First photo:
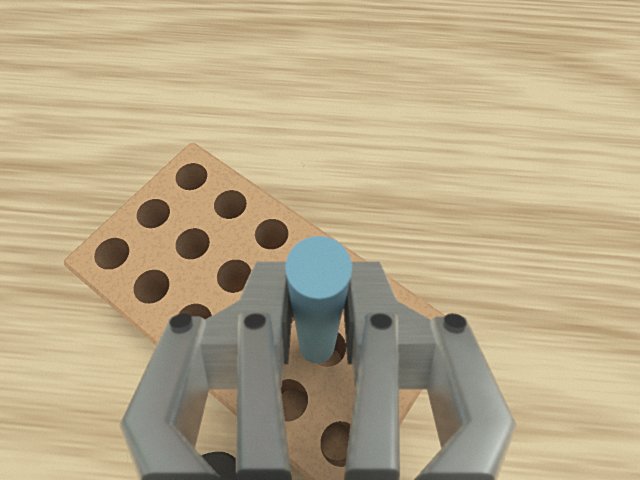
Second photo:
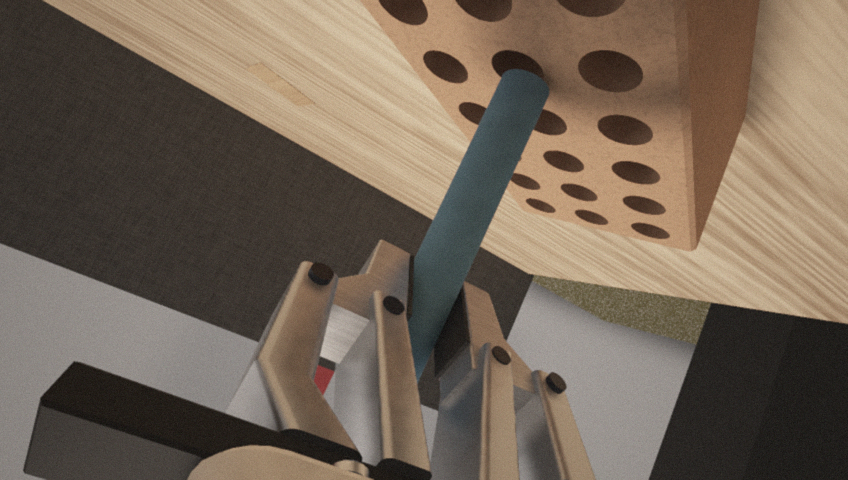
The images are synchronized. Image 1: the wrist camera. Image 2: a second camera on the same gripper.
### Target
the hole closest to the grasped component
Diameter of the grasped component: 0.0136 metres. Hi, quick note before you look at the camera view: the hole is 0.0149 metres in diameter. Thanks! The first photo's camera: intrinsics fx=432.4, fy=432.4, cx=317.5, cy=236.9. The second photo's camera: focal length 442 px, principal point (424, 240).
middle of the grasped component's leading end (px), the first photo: (316, 345)
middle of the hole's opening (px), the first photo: (327, 347)
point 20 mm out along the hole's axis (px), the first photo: (328, 337)
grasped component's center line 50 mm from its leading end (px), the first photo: (317, 312)
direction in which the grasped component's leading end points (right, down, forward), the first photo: [-0.01, 0.41, 0.91]
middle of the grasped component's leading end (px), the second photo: (525, 86)
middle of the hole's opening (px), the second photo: (517, 69)
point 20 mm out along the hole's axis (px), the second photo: (487, 133)
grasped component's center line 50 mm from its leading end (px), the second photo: (447, 252)
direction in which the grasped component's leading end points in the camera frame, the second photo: [0.43, -0.89, 0.15]
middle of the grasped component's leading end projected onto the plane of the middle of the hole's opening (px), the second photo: (528, 78)
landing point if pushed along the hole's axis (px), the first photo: (316, 346)
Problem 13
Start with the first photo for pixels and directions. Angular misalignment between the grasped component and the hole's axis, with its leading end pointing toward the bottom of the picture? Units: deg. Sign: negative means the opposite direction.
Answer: +0.2
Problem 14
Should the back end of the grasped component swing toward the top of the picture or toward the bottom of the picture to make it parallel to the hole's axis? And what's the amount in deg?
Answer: down, 0.2 degrees
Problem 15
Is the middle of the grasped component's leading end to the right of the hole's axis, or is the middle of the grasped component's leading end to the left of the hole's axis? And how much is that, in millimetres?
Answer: left, 4 mm
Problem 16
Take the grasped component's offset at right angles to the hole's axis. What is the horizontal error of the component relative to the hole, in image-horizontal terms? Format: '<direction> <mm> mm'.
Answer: left 4 mm
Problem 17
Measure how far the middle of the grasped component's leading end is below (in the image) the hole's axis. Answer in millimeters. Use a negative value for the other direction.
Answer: 0
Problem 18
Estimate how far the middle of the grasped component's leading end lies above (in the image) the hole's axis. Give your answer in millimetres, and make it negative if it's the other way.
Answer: 0
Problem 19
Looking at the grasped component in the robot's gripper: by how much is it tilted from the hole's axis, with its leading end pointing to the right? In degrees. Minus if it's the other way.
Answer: -0.4
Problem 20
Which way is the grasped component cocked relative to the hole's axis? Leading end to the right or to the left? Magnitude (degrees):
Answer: left, 0.4 degrees
